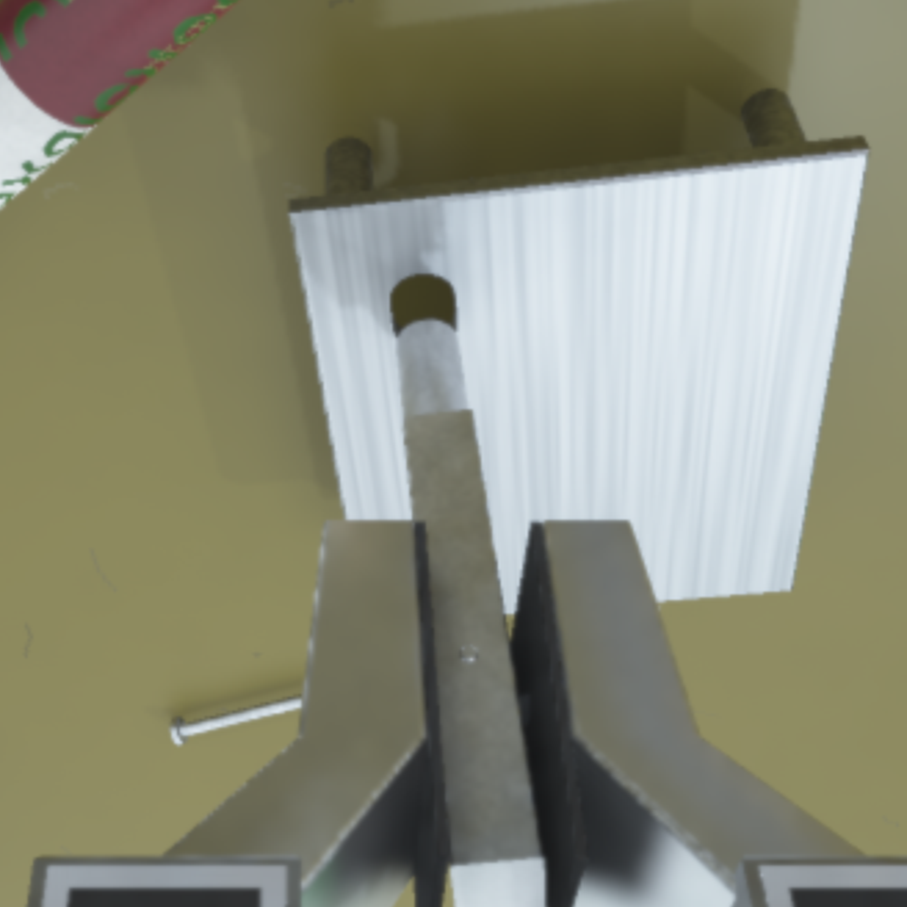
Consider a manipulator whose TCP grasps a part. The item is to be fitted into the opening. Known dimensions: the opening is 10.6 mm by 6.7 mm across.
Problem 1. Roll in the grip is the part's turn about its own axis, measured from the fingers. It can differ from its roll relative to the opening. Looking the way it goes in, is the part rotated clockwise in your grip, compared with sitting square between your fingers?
No
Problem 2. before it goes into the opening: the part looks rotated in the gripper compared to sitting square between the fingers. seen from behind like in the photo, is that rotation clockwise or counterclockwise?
counterclockwise
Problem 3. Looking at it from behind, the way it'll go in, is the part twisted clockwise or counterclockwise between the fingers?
counterclockwise
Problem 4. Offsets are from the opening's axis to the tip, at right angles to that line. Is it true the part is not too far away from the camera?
No
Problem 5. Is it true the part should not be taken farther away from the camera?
Yes
